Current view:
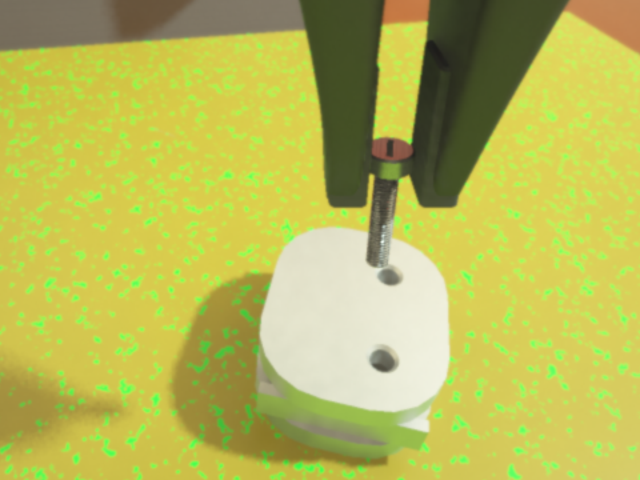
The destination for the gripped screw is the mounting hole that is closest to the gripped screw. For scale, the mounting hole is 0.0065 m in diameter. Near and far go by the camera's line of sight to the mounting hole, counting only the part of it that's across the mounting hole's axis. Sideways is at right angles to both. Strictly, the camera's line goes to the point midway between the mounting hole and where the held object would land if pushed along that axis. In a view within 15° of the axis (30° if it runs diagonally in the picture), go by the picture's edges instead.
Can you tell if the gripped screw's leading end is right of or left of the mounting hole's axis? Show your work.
Tip at [377, 261], mounting hole at [382, 358]
Gap along the axis ≈ 35.5 mm
Pushed straight in, it lands at [351, 355]
Its miss has a component of 31.0 px left
Scale that way ≈ 4.06 px/mm
Offset = 31.0 / 4.06 = 7.6 mm
Final answer: left
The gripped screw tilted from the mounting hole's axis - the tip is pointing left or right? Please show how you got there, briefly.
Tip at [377, 261]
20 mm back along its center line: [385, 183]
If it were straight, that would be at [396, 190]
The difference has a component of 12.2 px left
At about 5.27 px/mm, that's 12.2 / 5.27 = 2.3 mm
Its back end leans asin(2.3 / 20) = 7° that way, so its tip points right
Final answer: right
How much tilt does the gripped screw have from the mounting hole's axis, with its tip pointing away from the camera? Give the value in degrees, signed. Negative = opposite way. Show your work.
If it were straight, the gripped screw would be seen about 44° from end-on
It's seen about 49° from end-on
Its back end leans 49 - 44 = 5° farther from the camera, so its tip points closer to the camera
Final answer: -5
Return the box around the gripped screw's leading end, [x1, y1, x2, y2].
[365, 253, 388, 268]
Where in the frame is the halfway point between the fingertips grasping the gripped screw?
[387, 188]
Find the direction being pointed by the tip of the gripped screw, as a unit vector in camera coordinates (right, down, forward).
[0.00, 0.84, 0.54]
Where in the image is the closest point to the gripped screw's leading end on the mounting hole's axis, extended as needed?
[414, 264]
